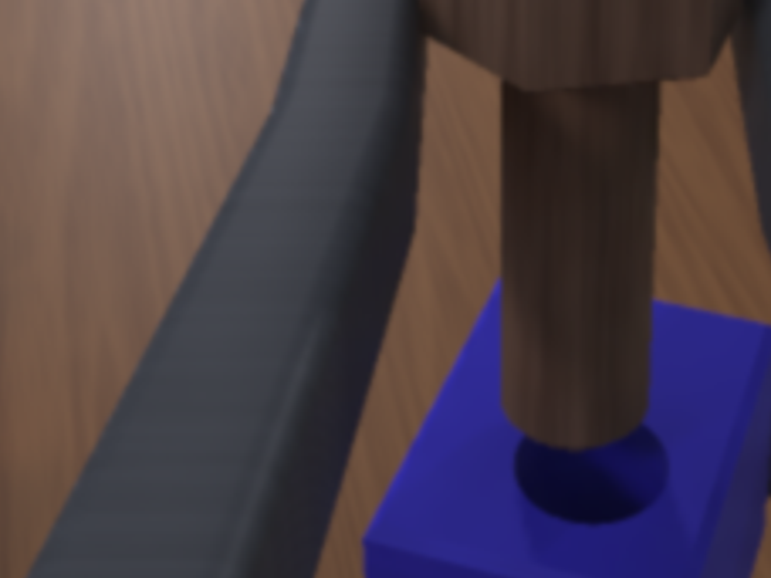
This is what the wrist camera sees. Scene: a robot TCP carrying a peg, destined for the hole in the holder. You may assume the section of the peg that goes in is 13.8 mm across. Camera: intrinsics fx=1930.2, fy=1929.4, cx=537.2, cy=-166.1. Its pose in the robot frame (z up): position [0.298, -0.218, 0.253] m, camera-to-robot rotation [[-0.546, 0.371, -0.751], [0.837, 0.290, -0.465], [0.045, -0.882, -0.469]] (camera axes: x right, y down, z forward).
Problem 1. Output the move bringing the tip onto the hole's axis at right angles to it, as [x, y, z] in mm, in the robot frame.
[2.5, 3.4, 0.1]

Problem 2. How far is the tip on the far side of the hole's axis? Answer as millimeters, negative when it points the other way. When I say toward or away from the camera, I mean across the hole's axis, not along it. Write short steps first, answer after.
Tip at [574, 415], hole at [591, 464]
Gap along the axis ≈ 2.1 mm
Pushed straight in, it lands at [574, 432]
Its miss has a component of 31.3 px to the far side
Scale that way ≈ 8.01 px/mm
Offset = 31.3 / 8.01 = 3.9 mm
Answer: 3.9

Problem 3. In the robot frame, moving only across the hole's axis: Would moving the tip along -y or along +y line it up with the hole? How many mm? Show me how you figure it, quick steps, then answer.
Move right ≈ 1.6 mm, along [-0.52, 0.85, 0.05]
Move to the far side ≈ -3.9 mm, along [-0.85, -0.52, -0.01]
y: 1.6 × 0.85 + -3.9 × -0.52 = 3.4 mm
Answer: +y, 3.4 mm

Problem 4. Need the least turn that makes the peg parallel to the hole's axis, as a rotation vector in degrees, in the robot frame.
[-3, 5, 0]

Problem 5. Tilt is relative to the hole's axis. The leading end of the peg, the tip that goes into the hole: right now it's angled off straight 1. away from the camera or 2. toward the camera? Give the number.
2

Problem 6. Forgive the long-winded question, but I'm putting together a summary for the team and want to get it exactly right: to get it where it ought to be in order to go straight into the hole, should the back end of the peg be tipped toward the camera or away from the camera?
Toward

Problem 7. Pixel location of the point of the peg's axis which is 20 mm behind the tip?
[578, 230]

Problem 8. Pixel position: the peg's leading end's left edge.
[521, 414]

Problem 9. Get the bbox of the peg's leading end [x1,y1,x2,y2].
[522, 382, 626, 450]

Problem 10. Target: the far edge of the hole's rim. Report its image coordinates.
[591, 408]

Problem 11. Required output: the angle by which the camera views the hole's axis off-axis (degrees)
45 deg

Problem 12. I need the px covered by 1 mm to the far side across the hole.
8.2

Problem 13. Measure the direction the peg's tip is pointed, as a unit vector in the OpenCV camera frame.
[-0.01, 0.93, 0.36]

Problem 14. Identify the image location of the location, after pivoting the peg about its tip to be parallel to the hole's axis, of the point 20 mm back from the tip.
[576, 244]

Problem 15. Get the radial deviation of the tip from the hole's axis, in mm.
4.2 mm
